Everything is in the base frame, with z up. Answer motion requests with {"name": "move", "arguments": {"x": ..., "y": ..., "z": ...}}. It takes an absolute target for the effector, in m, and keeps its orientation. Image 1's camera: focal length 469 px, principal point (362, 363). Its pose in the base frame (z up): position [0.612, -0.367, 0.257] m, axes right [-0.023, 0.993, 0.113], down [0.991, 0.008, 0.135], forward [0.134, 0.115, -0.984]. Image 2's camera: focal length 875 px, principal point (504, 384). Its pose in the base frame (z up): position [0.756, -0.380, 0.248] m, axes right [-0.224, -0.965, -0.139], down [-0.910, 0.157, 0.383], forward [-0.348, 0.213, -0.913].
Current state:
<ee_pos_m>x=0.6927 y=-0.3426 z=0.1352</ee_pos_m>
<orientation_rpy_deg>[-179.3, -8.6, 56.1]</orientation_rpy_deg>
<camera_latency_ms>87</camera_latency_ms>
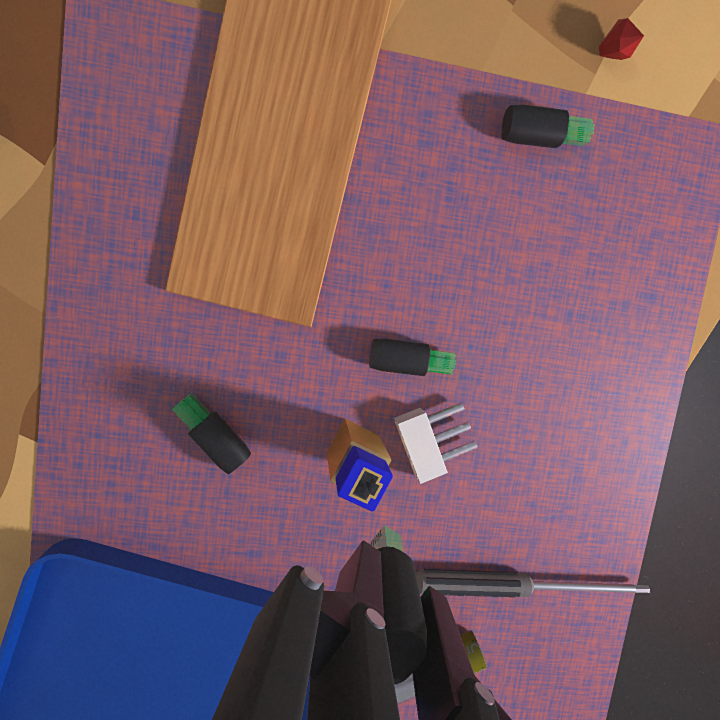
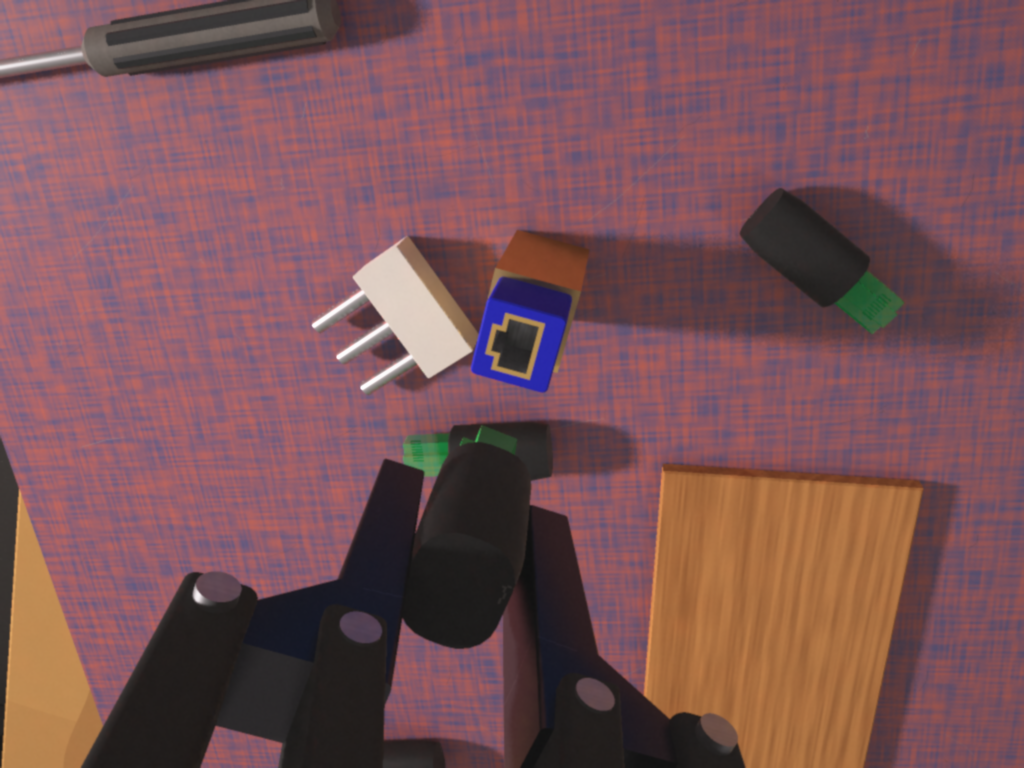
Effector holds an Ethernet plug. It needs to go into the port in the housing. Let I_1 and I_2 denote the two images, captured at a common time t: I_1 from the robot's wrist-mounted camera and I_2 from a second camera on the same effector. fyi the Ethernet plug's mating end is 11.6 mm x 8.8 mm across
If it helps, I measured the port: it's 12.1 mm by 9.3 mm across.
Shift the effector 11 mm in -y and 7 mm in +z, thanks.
{"name": "move", "arguments": {"x": 0.6927, "y": -0.3536, "z": 0.1422}}

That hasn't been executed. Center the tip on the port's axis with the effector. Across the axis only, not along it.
{"name": "move", "arguments": {"x": 0.6948, "y": -0.3417, "z": 0.1352}}
